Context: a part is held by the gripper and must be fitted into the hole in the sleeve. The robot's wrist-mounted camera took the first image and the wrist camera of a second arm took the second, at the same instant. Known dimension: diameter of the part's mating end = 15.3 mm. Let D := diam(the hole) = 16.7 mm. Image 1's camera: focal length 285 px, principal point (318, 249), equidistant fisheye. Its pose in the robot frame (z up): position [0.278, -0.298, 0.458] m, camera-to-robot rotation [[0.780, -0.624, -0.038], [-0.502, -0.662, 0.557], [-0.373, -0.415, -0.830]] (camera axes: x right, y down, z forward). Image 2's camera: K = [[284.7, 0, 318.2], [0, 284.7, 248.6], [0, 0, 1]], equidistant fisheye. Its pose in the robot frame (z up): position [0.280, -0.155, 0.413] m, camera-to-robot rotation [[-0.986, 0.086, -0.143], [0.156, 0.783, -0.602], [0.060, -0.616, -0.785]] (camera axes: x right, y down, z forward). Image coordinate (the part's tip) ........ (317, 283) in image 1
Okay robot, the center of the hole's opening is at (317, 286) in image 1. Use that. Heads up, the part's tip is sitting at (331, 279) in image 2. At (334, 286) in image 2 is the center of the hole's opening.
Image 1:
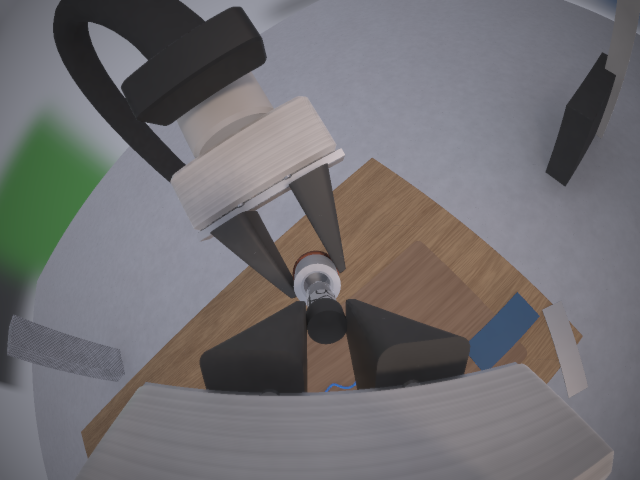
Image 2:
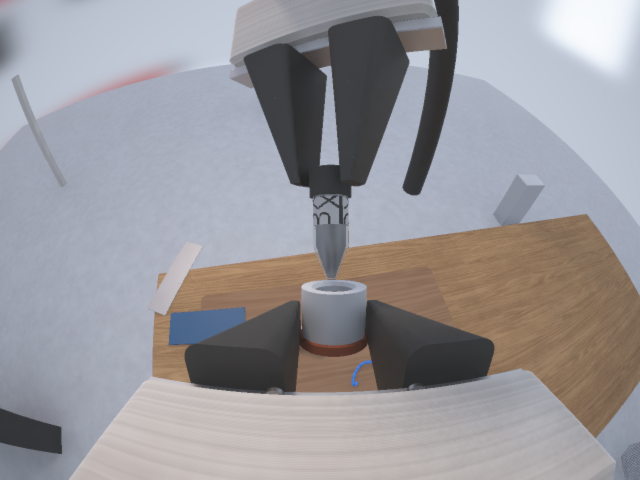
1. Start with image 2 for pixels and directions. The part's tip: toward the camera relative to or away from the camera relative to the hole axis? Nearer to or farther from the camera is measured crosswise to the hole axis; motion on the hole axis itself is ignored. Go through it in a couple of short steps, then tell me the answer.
Image 2: tip at (331, 279), hole at (334, 286)
Image 1: tip at (317, 283), hole at (317, 286)
Let g be the gap along the axis, d the offset away from image 2's camera, and s the offset to the right in image 2
s ≈ -1.2 mm
In image 2 it looks 2.9 mm out along the axis: 0.97 g + 0.22 d = 2.9
In image 1 it looks -1.3 mm out along the axis: 0.36 g + 0.88 d + 0.31 s = -1.3
Solving: g = 3.6 mm, d = -2.5 mm
=> toward
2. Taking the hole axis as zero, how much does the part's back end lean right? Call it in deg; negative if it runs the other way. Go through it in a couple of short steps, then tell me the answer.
Tip at (331, 279)
30 mm back along its center line: (330, 209)
If it were straight, that would be at (331, 209)
The difference has a component of 0.7 px left
At about 2.35 px/mm, that's 0.7 / 2.35 = 0.3 mm
Its back end leans asin(0.3 / 30) = 1° that way, so its tip points right
=> -1
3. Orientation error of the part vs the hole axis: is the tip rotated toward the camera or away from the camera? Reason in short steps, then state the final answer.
If it were straight, the part would be seen about 78° from end-on
It's seen about 83° from end-on
Its back end leans 83 - 78 = 5° away from the camera, so its tip points toward the camera
=> toward
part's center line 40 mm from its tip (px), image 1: (325, 319)
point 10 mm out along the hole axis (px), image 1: (318, 292)
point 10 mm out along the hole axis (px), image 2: (334, 263)
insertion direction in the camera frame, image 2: [0.00, 1.00, 0.09]
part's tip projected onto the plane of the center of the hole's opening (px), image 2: (331, 287)
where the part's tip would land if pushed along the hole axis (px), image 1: (317, 281)
